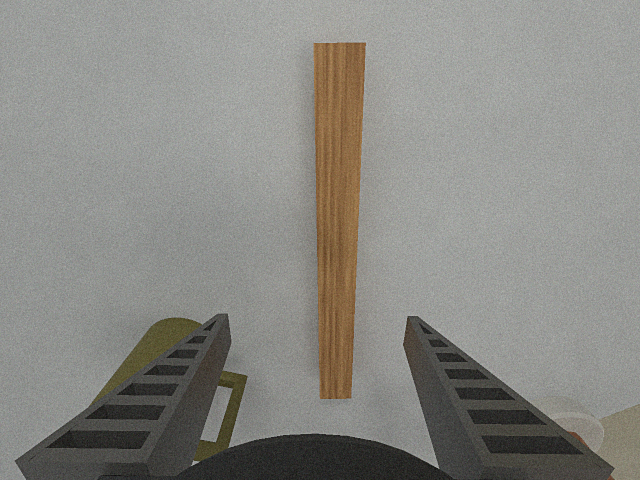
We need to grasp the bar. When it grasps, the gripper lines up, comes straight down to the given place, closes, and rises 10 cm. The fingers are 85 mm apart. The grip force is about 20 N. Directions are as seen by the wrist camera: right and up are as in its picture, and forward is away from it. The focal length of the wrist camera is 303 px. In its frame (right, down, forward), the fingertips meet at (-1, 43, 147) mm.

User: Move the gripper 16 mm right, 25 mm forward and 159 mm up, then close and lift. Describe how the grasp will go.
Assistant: It's held firmly, and lifts cleanly.
